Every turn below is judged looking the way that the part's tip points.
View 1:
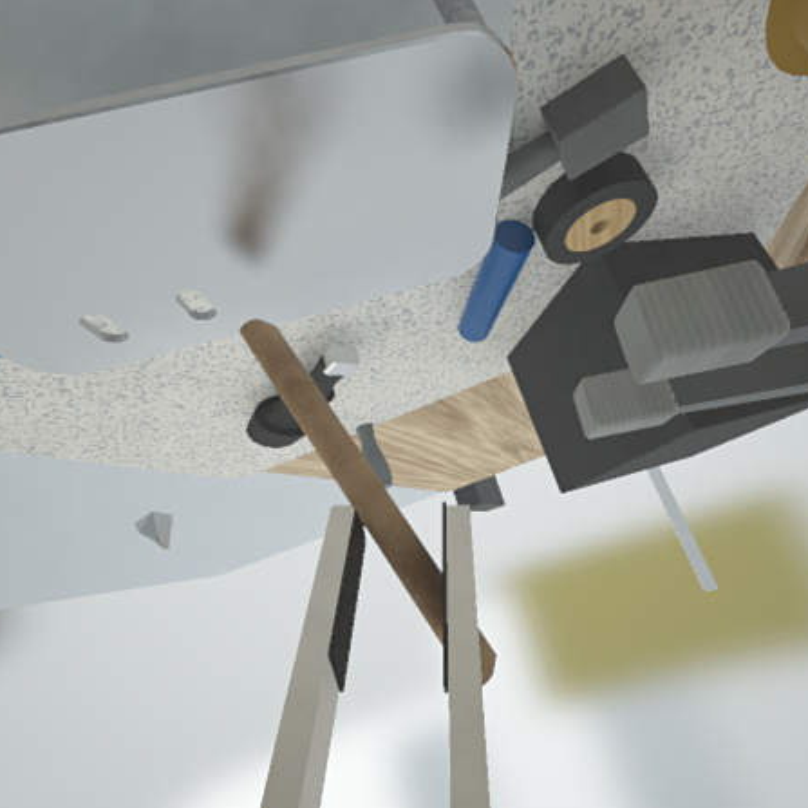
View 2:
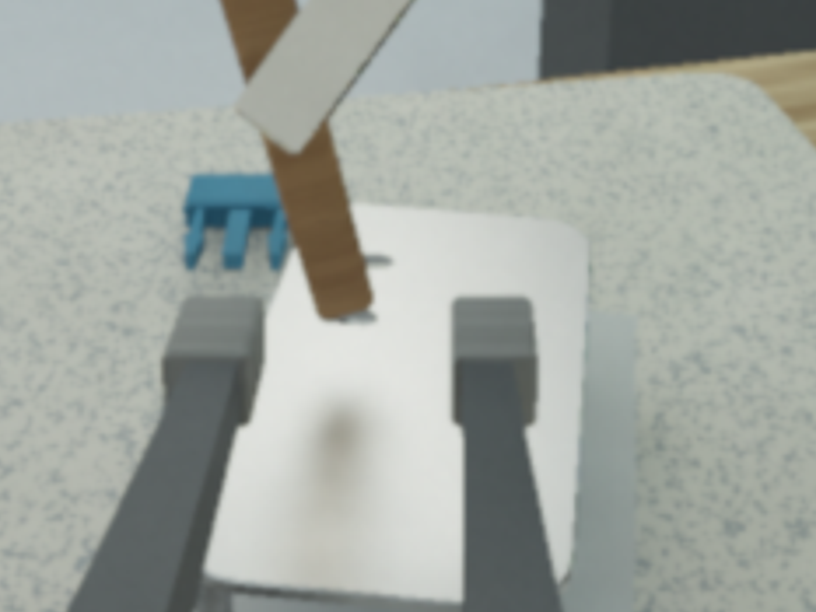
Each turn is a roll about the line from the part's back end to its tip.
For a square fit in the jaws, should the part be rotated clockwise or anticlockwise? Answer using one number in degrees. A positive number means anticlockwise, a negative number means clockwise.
-13.4
